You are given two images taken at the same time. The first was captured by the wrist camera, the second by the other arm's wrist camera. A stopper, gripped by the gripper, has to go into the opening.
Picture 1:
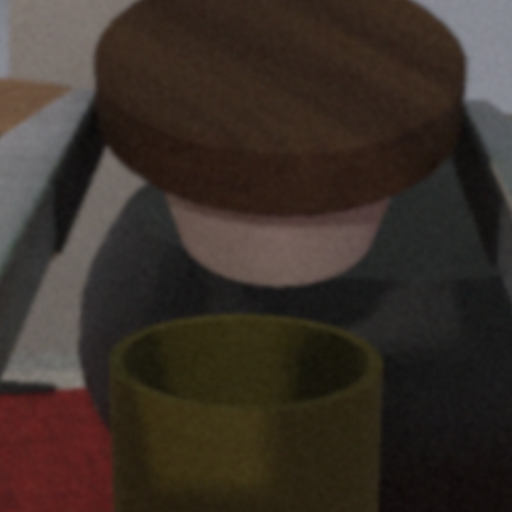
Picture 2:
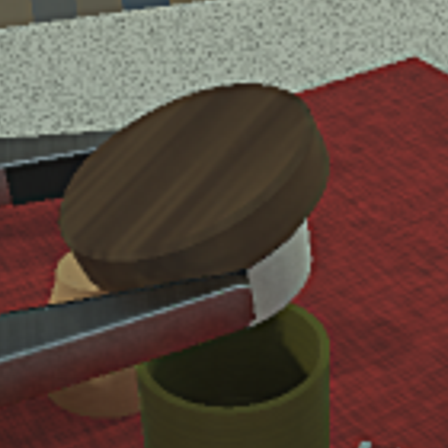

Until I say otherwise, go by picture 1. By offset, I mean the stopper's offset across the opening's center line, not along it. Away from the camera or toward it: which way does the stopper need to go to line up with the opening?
toward
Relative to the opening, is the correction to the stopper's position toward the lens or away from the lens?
Toward the lens
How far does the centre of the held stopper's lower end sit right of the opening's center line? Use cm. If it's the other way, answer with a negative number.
+0.3
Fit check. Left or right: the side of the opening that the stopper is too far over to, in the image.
Right
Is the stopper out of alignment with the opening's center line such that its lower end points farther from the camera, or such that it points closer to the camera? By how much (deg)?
20° farther
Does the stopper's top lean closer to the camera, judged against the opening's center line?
Yes
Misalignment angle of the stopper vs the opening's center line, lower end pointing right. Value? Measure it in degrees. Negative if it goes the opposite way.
0
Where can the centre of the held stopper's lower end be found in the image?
[276, 226]
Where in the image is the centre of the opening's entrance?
[245, 358]
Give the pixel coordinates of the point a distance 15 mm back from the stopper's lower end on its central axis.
[279, 117]
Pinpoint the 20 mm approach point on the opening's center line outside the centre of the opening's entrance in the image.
[247, 197]
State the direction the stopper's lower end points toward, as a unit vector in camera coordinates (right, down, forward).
[-0.06, 0.89, 0.44]
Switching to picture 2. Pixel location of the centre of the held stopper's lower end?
[242, 281]
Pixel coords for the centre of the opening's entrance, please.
[231, 349]
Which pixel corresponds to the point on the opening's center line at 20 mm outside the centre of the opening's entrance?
[225, 250]
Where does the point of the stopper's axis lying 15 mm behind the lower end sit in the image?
[204, 209]
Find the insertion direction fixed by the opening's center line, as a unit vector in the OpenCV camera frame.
[0.05, 0.91, 0.42]
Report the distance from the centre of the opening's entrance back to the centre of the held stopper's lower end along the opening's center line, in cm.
1.6
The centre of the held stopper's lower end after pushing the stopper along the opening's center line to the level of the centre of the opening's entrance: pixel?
[246, 360]
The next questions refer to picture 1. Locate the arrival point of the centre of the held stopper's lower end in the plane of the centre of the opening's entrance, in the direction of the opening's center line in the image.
[274, 353]
